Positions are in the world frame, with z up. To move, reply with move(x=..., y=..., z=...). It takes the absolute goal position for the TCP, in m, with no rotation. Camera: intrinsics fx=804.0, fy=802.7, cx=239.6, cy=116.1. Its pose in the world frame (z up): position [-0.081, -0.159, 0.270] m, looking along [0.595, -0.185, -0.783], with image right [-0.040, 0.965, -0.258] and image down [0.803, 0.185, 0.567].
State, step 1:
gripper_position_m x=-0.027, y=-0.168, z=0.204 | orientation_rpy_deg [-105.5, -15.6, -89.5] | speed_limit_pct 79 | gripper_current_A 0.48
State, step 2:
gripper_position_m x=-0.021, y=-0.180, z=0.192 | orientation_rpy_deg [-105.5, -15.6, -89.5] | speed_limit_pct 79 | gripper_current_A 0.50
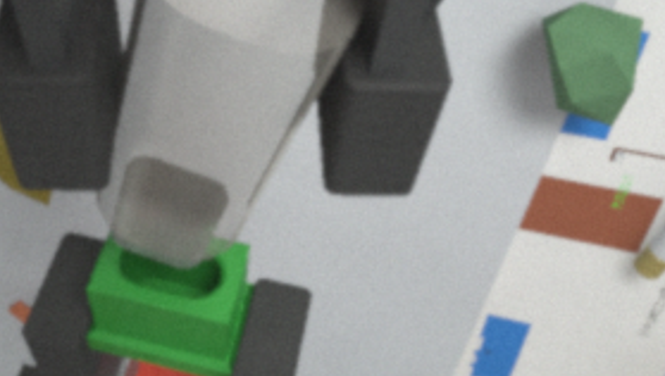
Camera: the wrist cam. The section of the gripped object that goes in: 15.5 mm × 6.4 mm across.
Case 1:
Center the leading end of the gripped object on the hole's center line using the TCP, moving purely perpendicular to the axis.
move(x=-0.021, y=-0.178, z=0.192)
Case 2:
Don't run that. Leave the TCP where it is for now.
move(x=-0.021, y=-0.180, z=0.192)
